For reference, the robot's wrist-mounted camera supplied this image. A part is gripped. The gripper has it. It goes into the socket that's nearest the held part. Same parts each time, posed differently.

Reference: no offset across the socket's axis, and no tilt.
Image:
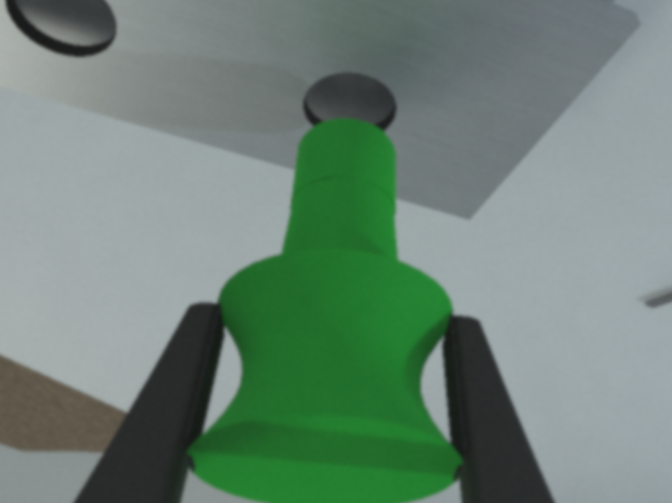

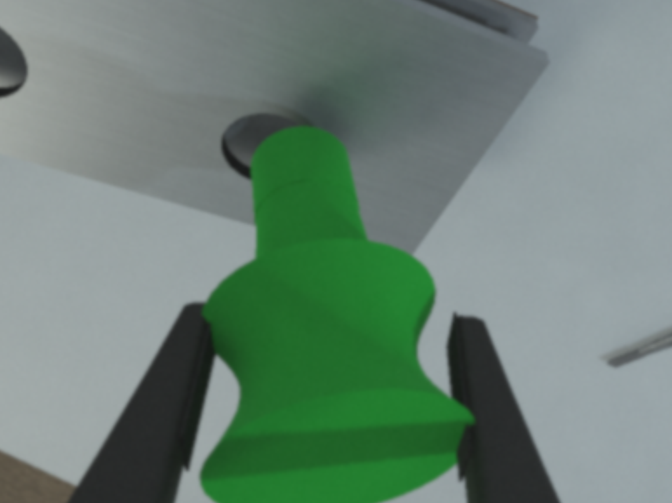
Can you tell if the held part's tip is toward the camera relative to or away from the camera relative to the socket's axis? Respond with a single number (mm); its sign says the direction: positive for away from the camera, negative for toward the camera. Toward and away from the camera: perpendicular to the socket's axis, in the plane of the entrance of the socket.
-5.0

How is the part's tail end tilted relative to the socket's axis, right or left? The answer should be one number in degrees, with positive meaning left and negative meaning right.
-11

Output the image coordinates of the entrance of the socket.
[268, 150]

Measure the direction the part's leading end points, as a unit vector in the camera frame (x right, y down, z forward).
[-0.19, -0.67, 0.71]

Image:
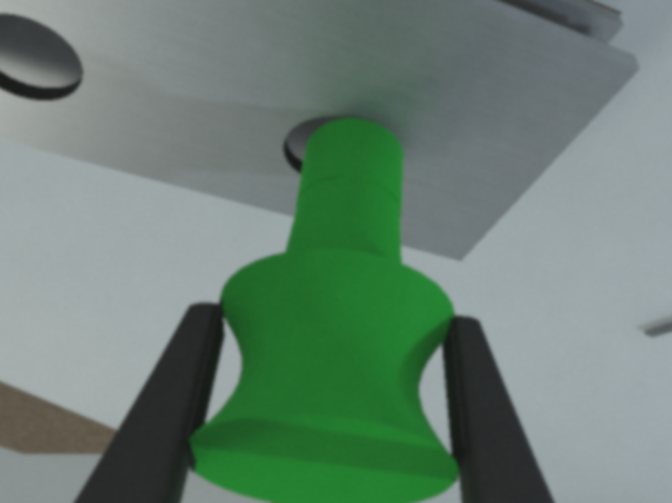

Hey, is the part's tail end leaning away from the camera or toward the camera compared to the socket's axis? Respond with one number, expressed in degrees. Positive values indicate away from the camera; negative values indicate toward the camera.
0

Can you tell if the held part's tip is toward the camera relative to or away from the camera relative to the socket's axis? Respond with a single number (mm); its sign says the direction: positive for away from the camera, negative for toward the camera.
-1.4

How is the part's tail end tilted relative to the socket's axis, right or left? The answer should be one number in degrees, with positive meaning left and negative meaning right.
2

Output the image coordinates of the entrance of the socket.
[332, 151]

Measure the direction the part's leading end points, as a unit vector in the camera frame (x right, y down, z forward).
[0.04, -0.73, 0.68]

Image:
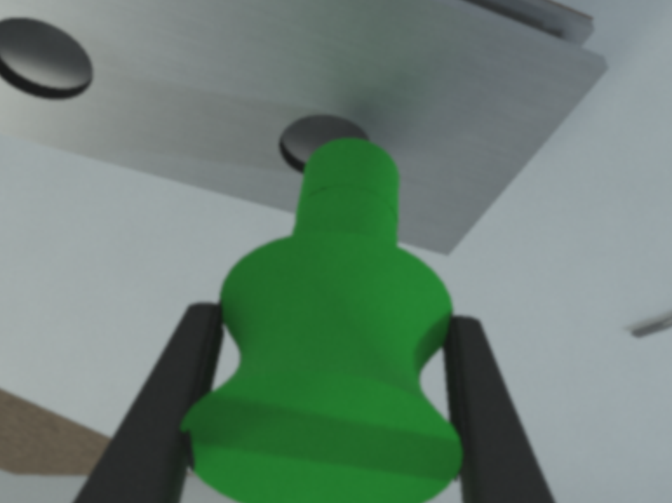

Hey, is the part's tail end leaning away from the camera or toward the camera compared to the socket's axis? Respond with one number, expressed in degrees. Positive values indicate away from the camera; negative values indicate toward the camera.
-8

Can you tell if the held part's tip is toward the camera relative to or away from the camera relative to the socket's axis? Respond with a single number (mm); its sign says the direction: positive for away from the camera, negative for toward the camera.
-1.3

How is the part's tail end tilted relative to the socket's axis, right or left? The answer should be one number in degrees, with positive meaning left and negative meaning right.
2

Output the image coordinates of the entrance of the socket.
[325, 148]

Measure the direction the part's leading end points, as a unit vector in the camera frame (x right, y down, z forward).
[0.03, -0.60, 0.80]
